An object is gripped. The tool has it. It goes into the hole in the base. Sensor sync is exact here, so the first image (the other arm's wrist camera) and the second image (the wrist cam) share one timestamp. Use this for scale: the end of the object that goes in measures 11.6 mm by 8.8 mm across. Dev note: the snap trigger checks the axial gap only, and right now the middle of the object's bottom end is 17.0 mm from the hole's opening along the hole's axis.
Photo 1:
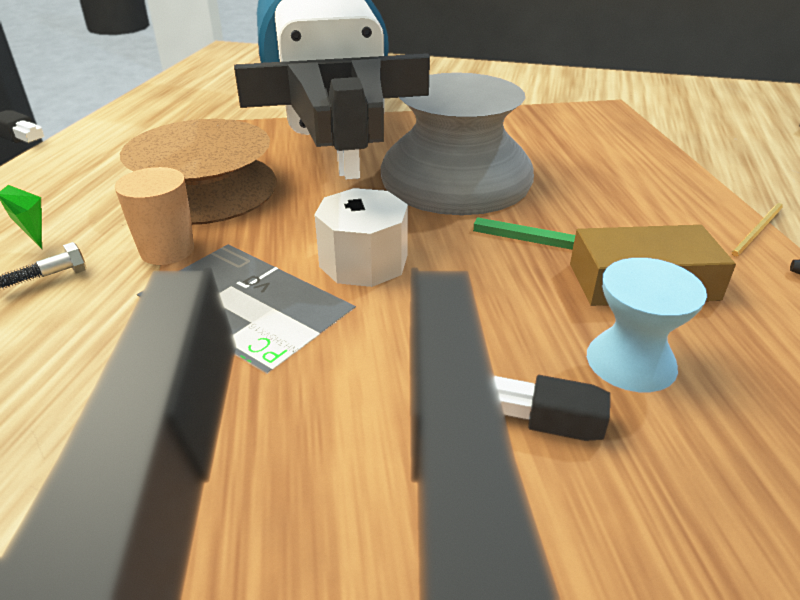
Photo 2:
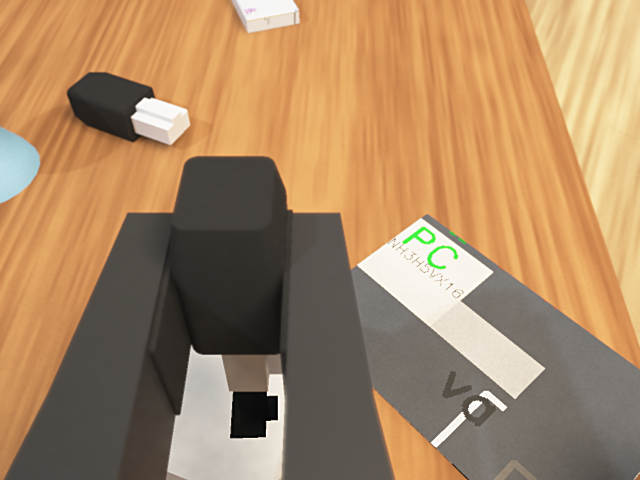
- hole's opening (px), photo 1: (356, 204)
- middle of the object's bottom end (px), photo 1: (351, 172)
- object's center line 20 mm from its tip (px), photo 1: (349, 131)
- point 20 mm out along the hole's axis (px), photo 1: (354, 165)
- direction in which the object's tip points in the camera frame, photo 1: [-0.01, 0.77, 0.63]
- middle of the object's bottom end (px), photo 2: (251, 362)
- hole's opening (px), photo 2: (249, 408)
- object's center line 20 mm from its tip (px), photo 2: (240, 292)
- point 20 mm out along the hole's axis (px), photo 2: (239, 357)
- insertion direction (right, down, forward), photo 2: [0.00, 0.64, 0.77]
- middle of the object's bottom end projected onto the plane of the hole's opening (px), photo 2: (258, 405)
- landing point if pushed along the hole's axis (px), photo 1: (352, 206)
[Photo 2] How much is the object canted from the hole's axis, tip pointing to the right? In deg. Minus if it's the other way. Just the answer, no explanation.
-1
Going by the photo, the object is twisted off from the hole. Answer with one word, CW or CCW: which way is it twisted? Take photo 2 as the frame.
CW
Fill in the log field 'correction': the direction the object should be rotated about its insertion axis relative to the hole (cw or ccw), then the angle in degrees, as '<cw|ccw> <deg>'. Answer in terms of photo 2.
ccw 2
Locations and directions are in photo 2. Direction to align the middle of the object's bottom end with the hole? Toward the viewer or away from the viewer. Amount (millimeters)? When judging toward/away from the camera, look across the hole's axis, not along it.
0.3 mm toward
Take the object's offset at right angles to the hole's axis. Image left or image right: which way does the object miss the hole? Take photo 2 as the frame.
Image right
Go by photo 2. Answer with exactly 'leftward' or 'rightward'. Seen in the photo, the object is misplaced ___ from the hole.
rightward
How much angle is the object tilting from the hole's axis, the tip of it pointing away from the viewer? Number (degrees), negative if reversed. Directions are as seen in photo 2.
-2
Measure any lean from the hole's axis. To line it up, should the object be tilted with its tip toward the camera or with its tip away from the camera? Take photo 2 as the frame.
Tilt it 2° with its tip away from the camera.
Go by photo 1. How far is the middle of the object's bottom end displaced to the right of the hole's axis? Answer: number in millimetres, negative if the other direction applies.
-1.7
